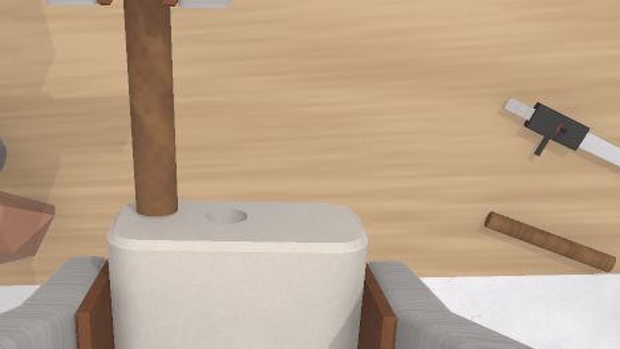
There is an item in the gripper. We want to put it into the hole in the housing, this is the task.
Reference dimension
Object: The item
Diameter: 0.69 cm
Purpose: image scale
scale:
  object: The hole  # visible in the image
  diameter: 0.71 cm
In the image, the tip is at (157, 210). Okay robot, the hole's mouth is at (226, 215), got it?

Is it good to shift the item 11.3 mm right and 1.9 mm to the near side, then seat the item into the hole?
No. Tilt the item's back end 3 degrees to the near side, pivoting on its tip. Then make that move, and slide it straight in.
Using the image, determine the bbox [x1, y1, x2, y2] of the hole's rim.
[204, 208, 247, 223]
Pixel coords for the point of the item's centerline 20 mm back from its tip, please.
(151, 85)
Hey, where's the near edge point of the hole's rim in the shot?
(227, 223)
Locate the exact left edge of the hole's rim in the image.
(204, 216)
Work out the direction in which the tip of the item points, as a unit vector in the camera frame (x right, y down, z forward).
[0.00, 0.92, 0.40]
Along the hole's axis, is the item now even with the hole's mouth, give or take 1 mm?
Yes
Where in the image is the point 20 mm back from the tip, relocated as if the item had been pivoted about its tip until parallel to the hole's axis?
(152, 87)
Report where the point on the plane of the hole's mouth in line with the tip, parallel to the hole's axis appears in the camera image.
(157, 212)
